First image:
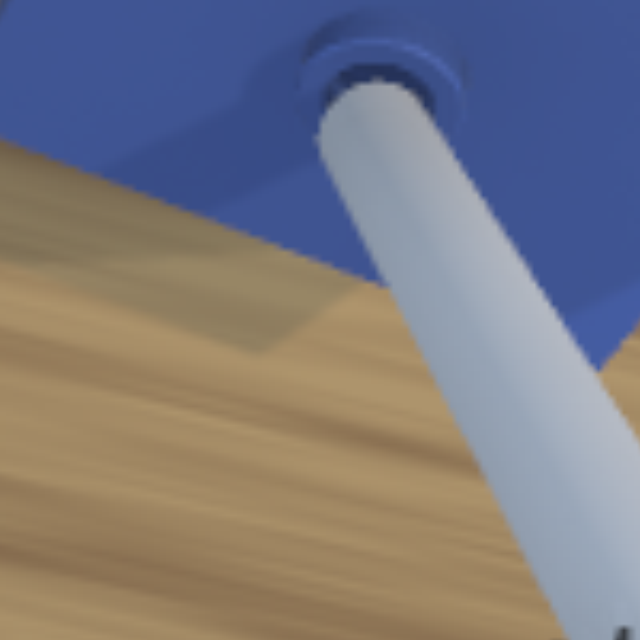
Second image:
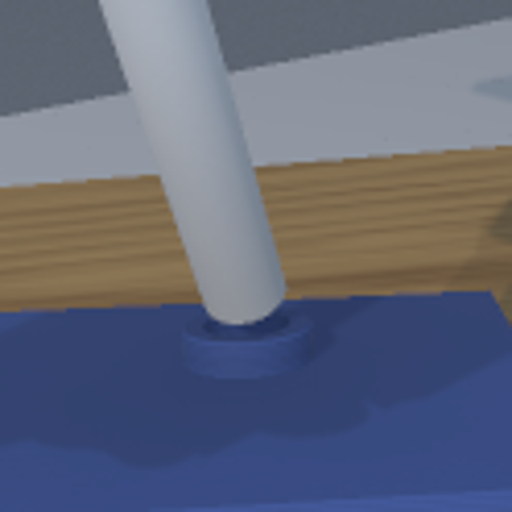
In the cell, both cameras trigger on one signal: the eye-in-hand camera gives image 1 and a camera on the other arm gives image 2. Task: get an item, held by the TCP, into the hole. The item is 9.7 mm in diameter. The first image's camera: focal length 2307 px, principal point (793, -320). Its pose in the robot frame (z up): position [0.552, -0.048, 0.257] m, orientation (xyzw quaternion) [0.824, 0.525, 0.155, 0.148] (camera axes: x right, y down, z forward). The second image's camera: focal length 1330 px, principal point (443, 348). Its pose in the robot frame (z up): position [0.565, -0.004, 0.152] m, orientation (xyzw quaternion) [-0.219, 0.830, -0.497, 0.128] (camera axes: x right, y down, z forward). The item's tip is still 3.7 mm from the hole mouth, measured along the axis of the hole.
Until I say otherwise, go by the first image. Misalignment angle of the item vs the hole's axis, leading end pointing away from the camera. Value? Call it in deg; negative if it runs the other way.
26
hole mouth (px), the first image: (379, 104)
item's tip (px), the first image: (372, 133)
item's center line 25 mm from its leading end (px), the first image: (441, 251)
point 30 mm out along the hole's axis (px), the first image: (322, 372)
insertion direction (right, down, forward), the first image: [0.00, -0.55, 0.83]
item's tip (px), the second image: (245, 293)
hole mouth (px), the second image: (246, 323)
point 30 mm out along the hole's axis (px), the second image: (230, 61)
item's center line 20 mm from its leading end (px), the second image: (203, 159)
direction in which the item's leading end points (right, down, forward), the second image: [0.11, 0.67, 0.73]
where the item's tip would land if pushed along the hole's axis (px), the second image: (246, 324)
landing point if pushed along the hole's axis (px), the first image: (379, 104)
